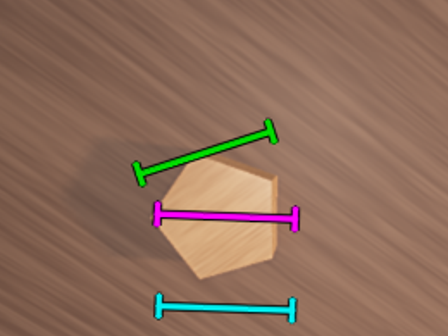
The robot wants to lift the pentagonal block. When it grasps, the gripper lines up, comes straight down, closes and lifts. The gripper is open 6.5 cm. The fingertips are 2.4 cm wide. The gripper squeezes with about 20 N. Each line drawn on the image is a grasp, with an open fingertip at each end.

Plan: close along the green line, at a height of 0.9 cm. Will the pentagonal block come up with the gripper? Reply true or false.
false
